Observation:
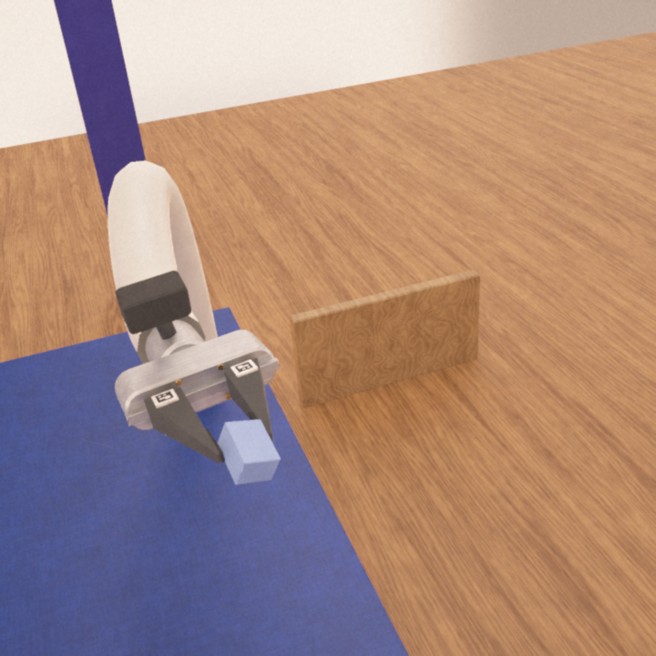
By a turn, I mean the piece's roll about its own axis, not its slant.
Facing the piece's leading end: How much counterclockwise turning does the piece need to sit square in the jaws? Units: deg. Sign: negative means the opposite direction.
+23
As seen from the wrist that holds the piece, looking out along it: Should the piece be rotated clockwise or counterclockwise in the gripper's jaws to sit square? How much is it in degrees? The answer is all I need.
clockwise, 23°
